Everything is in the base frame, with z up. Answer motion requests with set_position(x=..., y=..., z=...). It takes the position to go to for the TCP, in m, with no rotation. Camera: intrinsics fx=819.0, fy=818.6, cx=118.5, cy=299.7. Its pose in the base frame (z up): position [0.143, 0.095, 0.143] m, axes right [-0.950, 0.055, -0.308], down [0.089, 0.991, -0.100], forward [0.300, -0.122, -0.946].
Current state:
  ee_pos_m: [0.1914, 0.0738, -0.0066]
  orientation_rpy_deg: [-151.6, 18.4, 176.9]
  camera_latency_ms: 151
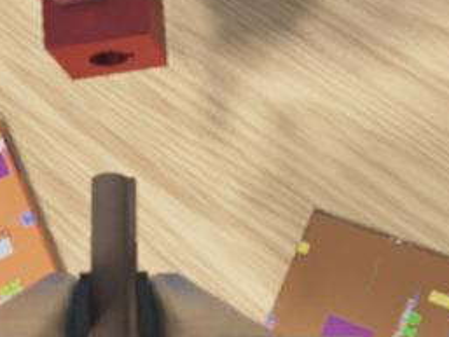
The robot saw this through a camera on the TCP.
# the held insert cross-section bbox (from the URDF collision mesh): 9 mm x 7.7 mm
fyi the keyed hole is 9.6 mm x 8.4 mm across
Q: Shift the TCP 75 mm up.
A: set_position(x=0.1914, y=0.0738, z=0.0684)
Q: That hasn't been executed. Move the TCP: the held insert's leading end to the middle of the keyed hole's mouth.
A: set_position(x=0.1918, y=0.0468, z=-0.0112)
